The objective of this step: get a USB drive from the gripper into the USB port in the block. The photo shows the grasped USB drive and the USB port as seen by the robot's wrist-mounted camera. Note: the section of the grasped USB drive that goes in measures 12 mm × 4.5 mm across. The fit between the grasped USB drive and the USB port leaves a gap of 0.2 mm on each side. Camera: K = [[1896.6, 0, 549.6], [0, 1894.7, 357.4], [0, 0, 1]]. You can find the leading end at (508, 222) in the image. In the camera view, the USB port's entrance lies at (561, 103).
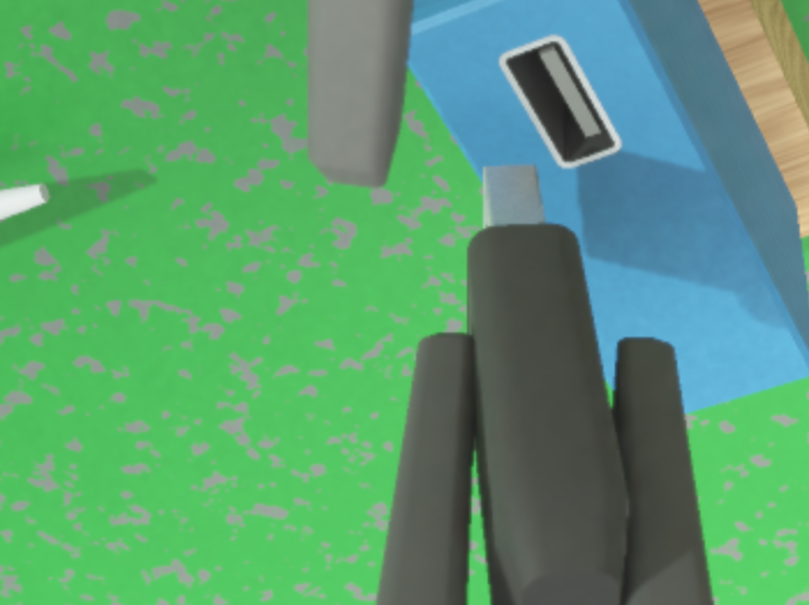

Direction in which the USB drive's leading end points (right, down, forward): [-0.10, -0.64, 0.77]
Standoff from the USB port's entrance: 6 mm
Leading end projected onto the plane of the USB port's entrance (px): (509, 174)
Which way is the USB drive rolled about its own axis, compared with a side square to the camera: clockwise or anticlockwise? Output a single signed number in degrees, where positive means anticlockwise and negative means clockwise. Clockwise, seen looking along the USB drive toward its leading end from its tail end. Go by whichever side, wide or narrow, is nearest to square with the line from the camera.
-7
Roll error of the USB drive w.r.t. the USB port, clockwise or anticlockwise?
Clockwise
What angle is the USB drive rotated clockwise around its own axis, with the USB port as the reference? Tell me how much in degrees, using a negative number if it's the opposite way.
26
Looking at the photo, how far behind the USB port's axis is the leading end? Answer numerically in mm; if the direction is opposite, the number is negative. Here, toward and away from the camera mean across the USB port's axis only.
8
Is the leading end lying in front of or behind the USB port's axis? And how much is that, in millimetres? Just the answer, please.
Behind, 8 mm
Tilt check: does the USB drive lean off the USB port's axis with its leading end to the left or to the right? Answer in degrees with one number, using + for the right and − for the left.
-6
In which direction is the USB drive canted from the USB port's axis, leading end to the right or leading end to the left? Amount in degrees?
Left, 6°
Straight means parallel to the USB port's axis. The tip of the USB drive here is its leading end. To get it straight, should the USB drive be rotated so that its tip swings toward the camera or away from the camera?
Toward the camera
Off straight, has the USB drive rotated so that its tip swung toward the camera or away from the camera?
Away from the camera
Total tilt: 8°
